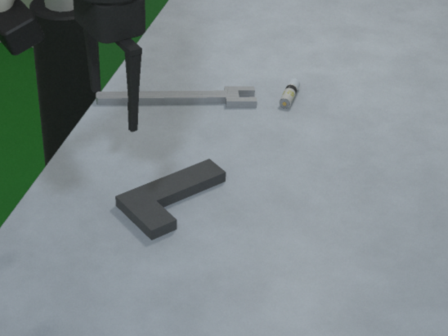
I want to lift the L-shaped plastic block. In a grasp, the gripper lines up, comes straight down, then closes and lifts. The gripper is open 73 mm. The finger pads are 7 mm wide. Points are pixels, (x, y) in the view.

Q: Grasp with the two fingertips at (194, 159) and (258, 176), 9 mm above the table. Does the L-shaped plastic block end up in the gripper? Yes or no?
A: No
